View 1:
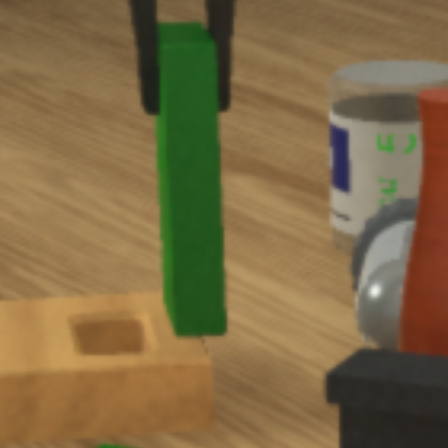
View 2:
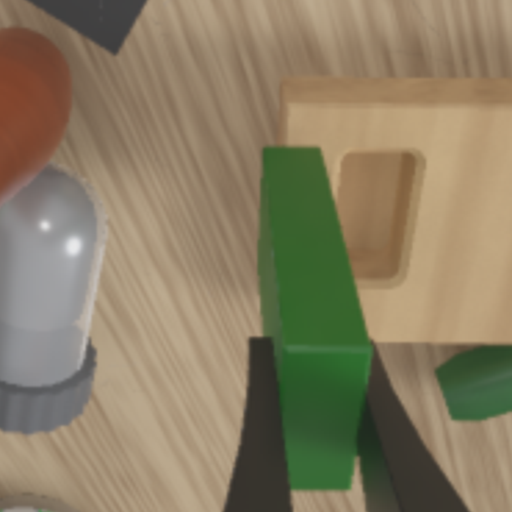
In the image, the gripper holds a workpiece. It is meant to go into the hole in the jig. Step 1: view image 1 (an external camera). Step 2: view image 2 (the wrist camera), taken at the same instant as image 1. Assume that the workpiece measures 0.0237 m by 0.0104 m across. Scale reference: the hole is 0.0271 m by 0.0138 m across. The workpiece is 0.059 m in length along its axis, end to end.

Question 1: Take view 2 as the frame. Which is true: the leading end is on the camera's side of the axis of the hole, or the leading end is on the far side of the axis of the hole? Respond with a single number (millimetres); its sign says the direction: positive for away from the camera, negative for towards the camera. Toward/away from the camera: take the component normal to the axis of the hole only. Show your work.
View 2: leading end at (287, 206), hole at (372, 222)
View 1: leading end at (195, 320), hole at (112, 332)
Let g be the gap along the axis, d the offset away from view 2's camera, and s the offset to the right in view 2
s ≈ -14.4 mm
In view 2 it looks -7.7 mm out along the axis: 0.5 g + 0.86 d + 0.08 s = -7.7
In view 1 it looks 1.7 mm out along the axis: 0.96 g + 0.27 d - 0.1 s = 1.7
Solving: g = 2.9 mm, d = -9.3 mm
Final answer: -9.3
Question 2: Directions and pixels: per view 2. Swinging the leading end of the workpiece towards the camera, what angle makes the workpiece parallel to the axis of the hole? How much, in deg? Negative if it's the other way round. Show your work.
If it were straight, the workpiece would be seen about 27° from end-on
It's seen about 27° from end-on
Its tail end leans 27 - 27 = 0°
Final answer: 0
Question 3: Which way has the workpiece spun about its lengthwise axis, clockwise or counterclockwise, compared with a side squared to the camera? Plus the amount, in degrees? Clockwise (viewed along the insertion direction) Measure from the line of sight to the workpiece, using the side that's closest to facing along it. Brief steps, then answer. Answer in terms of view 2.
Across its leading end, its midline runs from (262, 206) to (313, 207)
Square to the camera, that would run from (262, 210) to (313, 202)
So it's rolled about 11° clockwise
Final answer: clockwise, 11°
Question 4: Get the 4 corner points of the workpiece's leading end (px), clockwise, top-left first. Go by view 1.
(166, 306), (211, 303), (224, 335), (178, 338)
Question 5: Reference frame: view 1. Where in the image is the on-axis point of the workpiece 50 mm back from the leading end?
(184, 78)
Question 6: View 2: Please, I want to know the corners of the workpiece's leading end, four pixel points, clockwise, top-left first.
(265, 147), (318, 148), (308, 260), (259, 260)
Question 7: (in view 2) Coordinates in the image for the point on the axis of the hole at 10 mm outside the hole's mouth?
(380, 248)
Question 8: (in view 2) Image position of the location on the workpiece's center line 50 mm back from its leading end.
(313, 379)
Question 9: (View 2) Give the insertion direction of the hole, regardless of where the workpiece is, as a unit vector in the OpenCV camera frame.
[0.01, -0.58, 0.82]
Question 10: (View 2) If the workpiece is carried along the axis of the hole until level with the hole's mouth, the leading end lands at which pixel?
(286, 199)
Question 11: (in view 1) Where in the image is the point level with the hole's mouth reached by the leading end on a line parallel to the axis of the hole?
(195, 333)
